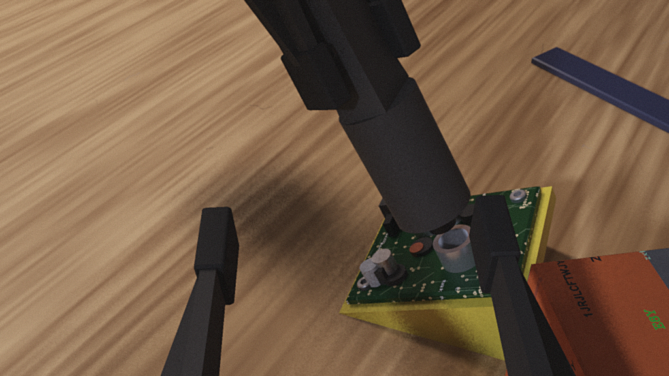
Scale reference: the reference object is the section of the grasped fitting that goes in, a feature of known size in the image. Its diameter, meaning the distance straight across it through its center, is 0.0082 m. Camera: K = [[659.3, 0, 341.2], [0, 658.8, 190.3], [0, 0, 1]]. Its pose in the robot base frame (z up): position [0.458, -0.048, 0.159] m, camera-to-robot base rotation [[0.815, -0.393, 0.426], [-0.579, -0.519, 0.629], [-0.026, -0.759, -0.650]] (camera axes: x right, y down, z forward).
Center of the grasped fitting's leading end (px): (443, 225)
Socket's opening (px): (452, 238)
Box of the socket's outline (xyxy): [438, 228, 467, 249]
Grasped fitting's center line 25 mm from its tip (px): (404, 153)
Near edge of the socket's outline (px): (456, 247)
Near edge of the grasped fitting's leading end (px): (446, 232)
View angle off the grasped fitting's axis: 59°
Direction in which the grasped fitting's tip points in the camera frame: [0.47, 0.78, 0.41]
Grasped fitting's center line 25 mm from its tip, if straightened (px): (408, 153)
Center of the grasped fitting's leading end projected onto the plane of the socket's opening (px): (451, 242)

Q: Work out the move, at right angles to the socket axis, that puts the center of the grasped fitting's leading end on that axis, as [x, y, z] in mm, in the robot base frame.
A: [1.5, 0.9, 0.0]

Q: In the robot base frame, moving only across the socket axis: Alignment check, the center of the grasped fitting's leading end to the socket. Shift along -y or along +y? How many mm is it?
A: 0.9 mm +y

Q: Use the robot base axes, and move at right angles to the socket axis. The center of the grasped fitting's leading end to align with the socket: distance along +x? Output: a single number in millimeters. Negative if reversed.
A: +1.5

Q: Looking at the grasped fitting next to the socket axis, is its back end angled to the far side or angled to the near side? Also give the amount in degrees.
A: 3° to the far side

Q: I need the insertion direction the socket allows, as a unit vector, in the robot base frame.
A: [0.24, -0.36, -0.90]

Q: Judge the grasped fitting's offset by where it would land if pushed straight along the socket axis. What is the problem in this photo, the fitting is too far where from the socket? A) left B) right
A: A

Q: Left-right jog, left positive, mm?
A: -1.0 mm

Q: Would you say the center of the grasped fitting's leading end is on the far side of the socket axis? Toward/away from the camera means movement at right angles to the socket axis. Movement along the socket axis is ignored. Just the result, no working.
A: No

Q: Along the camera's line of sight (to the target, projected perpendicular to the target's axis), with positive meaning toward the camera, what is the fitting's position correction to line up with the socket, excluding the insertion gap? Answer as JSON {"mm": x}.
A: {"mm": -1.5}

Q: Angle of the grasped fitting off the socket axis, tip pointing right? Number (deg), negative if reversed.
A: +2
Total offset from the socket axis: 1.8 mm
